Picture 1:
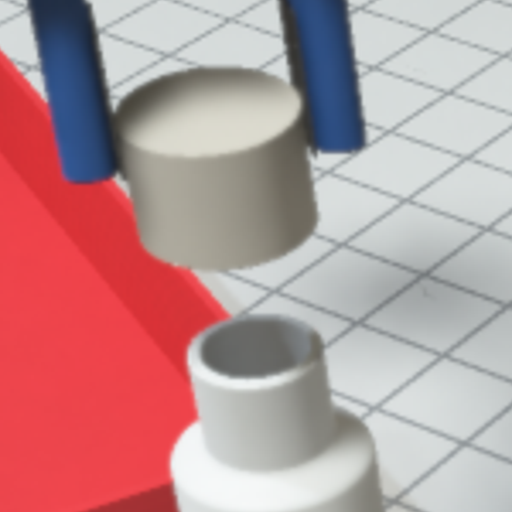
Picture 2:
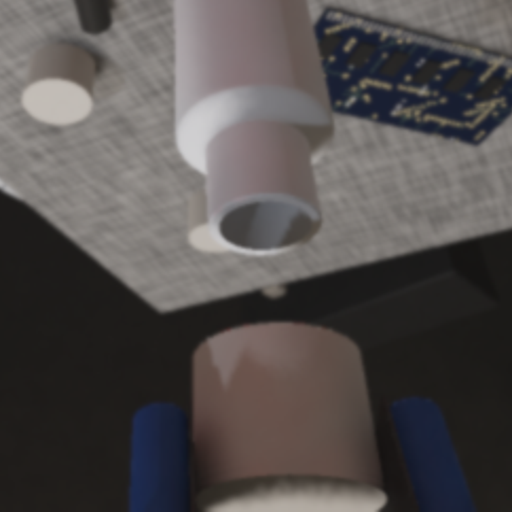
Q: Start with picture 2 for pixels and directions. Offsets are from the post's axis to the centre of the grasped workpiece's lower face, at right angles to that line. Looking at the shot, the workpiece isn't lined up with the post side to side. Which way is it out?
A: Left
